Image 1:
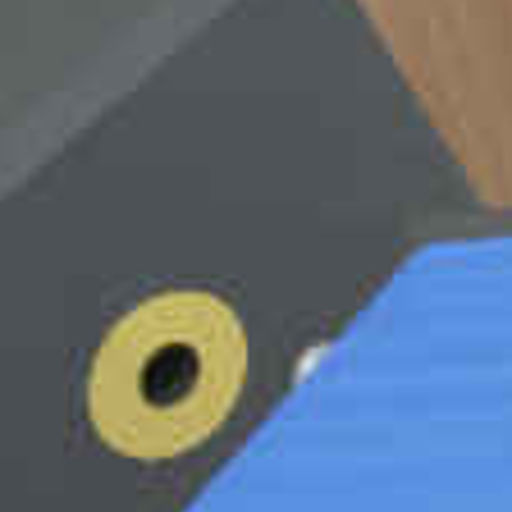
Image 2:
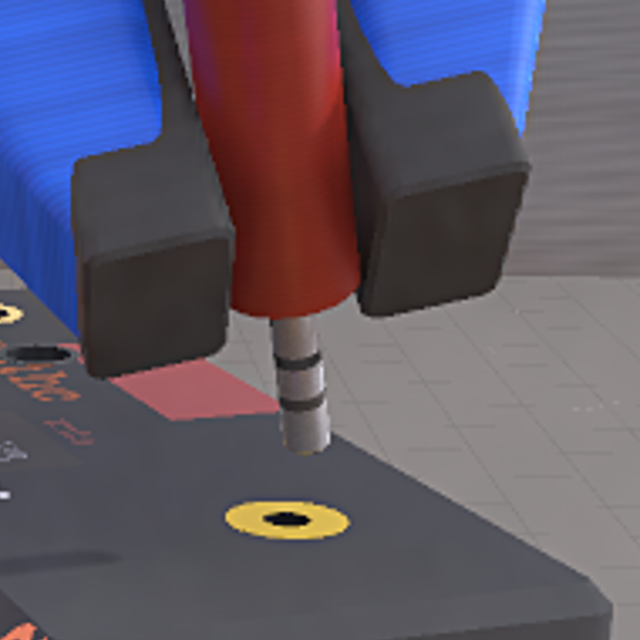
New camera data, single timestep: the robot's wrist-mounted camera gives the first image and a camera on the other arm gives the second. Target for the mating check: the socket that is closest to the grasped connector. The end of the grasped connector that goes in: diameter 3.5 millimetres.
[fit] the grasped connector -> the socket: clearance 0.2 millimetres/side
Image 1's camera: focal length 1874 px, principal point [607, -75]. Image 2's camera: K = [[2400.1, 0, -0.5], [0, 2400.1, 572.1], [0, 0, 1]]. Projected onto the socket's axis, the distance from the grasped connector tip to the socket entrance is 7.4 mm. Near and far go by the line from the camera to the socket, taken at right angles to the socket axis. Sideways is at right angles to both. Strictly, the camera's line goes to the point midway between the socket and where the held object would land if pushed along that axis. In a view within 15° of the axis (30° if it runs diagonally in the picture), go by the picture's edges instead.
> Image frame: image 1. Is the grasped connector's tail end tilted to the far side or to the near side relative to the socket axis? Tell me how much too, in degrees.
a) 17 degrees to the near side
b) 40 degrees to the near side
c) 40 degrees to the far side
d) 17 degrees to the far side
d
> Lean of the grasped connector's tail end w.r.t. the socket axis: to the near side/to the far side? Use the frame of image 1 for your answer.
Far side
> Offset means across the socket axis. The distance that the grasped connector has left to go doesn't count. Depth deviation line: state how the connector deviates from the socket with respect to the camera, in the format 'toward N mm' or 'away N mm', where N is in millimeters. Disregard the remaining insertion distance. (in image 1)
away 2.1 mm
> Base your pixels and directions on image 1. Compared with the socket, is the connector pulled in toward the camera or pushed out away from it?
Pushed out
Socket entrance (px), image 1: [169, 375]
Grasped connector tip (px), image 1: [308, 370]
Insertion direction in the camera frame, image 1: [-0.64, -0.16, 0.75]
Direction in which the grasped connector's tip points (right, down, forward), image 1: [-0.83, -0.23, 0.51]
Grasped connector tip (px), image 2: [307, 446]
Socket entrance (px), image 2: [286, 519]
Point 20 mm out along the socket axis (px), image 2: [300, 270]
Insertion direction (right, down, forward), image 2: [-0.01, 0.95, 0.33]
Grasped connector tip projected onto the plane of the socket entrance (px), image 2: [302, 539]
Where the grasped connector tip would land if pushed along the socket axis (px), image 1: [241, 327]
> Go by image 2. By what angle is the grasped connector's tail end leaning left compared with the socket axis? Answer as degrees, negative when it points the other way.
8
